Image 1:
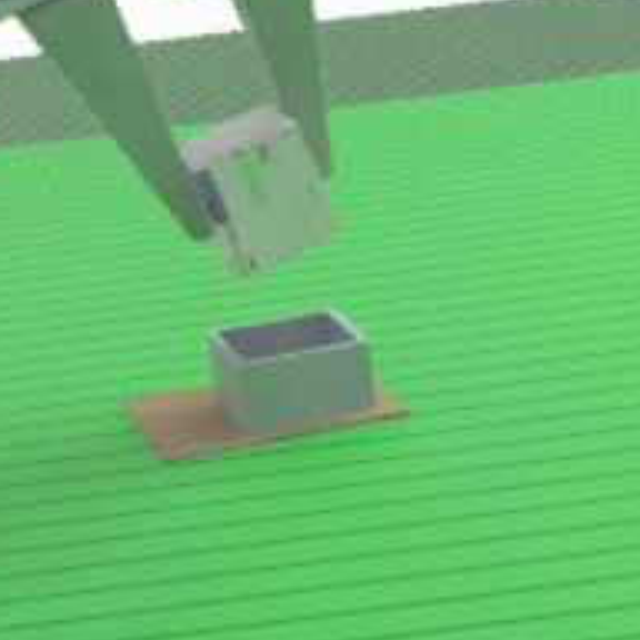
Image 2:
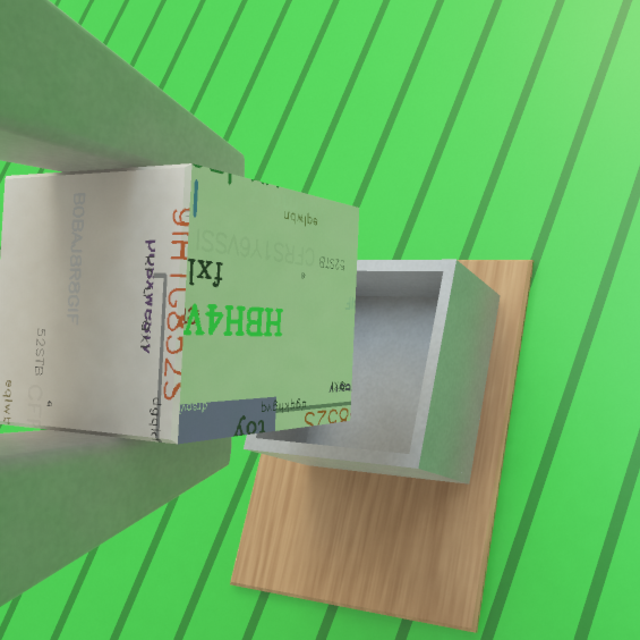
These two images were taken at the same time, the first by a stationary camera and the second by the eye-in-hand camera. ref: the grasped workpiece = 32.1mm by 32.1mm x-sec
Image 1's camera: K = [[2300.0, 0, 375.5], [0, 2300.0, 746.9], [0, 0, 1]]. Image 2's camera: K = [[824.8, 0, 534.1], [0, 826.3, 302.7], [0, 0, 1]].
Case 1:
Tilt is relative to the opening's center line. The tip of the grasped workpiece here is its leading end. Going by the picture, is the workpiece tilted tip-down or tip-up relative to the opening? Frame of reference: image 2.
tip-up

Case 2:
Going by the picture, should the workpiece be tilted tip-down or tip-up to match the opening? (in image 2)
tip-down

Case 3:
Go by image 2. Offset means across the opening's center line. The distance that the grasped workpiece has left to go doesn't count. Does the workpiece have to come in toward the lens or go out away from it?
out

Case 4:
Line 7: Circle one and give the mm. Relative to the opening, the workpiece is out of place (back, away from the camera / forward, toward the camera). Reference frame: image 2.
Forward, toward the camera, 5.1 mm

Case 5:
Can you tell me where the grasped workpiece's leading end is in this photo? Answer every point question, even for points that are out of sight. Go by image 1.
(277, 244)

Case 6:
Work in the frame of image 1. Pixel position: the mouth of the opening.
(286, 335)

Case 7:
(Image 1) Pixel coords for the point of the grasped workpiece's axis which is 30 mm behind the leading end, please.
(236, 148)

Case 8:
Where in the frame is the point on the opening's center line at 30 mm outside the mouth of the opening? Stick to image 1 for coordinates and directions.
(274, 235)

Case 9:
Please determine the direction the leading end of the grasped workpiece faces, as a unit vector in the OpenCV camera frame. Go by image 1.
[0.36, 0.79, 0.50]

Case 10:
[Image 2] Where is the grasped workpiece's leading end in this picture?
(272, 311)

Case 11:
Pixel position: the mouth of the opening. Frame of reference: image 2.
(348, 355)

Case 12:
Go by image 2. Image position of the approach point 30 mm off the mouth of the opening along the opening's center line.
(242, 304)

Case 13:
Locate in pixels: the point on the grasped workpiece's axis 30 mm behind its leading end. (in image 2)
(109, 302)

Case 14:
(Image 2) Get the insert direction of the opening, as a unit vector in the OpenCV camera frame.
[0.37, 0.32, 0.87]

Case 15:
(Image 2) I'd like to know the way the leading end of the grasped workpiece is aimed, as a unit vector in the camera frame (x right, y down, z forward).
[0.39, 0.05, 0.92]

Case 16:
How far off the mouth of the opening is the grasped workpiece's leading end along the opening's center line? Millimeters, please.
28.8 mm

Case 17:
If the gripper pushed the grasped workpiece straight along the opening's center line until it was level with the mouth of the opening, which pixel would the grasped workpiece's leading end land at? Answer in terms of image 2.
(370, 359)

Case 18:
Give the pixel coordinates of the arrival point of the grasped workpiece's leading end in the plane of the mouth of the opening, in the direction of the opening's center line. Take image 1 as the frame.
(289, 340)
